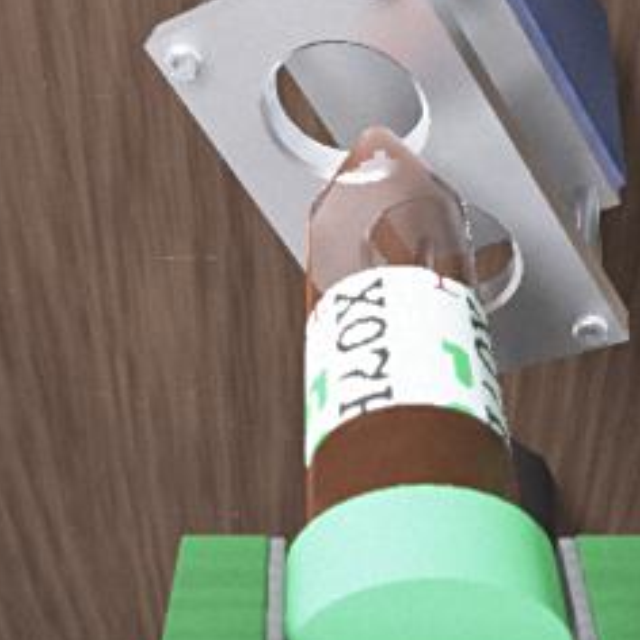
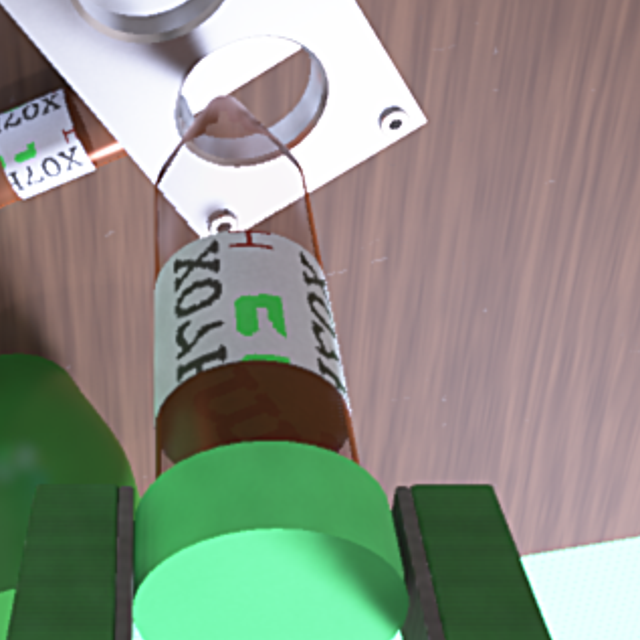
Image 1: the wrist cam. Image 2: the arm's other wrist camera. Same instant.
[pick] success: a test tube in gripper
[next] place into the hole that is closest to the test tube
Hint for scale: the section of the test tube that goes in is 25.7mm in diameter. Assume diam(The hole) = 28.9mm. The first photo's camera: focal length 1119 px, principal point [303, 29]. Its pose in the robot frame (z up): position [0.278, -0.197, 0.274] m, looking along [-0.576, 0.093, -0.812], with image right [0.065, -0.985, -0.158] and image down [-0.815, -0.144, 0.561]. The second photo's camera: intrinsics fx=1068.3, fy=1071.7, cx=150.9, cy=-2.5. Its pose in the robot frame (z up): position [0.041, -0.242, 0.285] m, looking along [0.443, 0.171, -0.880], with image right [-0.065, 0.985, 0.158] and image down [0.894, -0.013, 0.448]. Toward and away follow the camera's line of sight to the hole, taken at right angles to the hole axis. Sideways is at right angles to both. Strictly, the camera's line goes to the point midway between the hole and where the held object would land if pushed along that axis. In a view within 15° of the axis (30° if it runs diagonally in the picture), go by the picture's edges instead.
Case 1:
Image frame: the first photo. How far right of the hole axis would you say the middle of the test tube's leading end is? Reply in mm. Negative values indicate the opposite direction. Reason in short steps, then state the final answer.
Tip at [378, 141], hole at [343, 114]
Gap along the axis ≈ 3.5 mm
Pushed straight in, it lands at [381, 129]
Its miss has a component of 40.7 px right
Scale that way ≈ 5.53 px/mm
Offset = 40.7 / 5.53 = 7.4 mm
So: +7.4
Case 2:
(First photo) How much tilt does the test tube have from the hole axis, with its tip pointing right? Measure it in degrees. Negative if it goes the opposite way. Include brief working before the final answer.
Tip at [378, 141]
50 mm back along its center line: [398, 353]
If it were straight, that would be at [327, 348]
The difference has a component of 69.8 px right
At about 7.15 px/mm, that's 69.8 / 7.15 = 9.8 mm
Its rear end leans asin(9.8 / 50) = 11° that way, so its tip points left
So: -11
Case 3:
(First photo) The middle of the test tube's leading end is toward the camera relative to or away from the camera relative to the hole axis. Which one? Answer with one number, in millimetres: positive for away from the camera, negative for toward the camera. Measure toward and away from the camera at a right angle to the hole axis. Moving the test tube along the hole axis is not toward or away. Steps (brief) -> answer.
The first photo: tip at [378, 141], hole at [343, 114]
The second photo: tip at [222, 108], hole at [252, 103]
Let g be the gap along the axis, d the offset away from the first photo's camera, and s the offset to the right in the first photo
s ≈ 7.4 mm
In the first photo it looks 2.9 mm out along the axis: 0.59 g + 0.81 d - 0.02 s = 2.9
In the second photo it looks -1.6 mm out along the axis: 0.64 g - 0.64 d - 0.43 s = -1.6
Solving: g = 3.6 mm, d = 1.1 mm
So: +1.1
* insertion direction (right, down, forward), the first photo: [0.20, -0.50, 0.84]
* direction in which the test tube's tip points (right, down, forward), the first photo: [0.00, -0.51, 0.86]
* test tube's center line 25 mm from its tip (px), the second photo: [231, 198]
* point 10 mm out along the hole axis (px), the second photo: [267, 135]
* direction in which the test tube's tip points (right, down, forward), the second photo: [0.00, -0.51, 0.86]
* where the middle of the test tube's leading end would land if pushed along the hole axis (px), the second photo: [217, 97]
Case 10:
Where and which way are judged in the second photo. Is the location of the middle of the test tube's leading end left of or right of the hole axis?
left
